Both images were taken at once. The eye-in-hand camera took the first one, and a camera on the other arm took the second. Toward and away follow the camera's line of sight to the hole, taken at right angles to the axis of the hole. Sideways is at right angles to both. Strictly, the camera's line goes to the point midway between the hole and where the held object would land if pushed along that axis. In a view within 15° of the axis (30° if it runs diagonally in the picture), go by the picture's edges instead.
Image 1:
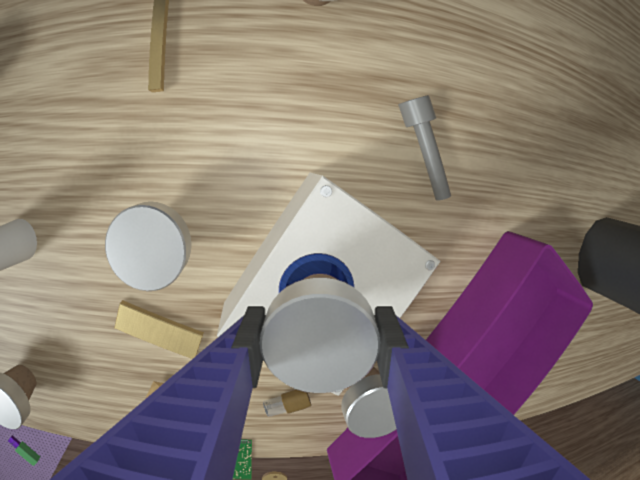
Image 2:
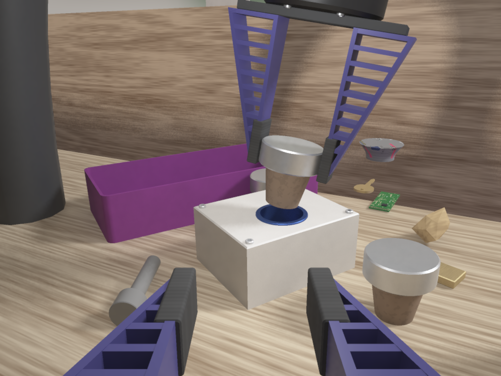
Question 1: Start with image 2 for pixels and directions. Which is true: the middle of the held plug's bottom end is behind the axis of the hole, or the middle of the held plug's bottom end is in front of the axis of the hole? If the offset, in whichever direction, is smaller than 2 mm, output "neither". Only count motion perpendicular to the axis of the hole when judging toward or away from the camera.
neither
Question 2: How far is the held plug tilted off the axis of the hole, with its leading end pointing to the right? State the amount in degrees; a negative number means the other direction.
-10.1
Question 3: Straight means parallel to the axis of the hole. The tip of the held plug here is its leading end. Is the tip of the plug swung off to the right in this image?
No.
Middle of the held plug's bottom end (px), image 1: [320, 297]
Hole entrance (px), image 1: [317, 291]
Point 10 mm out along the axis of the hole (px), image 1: [320, 298]
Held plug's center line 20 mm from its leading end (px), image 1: [320, 316]
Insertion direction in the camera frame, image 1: [-0.16, -0.22, 0.96]
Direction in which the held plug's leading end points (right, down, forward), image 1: [0.00, -0.28, 0.96]
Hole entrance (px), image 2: [281, 212]
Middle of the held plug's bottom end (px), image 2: [281, 201]
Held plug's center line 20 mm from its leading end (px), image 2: [286, 177]
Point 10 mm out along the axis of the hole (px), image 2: [281, 200]
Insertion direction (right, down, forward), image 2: [0.01, 0.94, 0.35]
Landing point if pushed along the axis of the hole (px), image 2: [281, 212]
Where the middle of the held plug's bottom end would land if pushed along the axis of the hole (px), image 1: [317, 290]
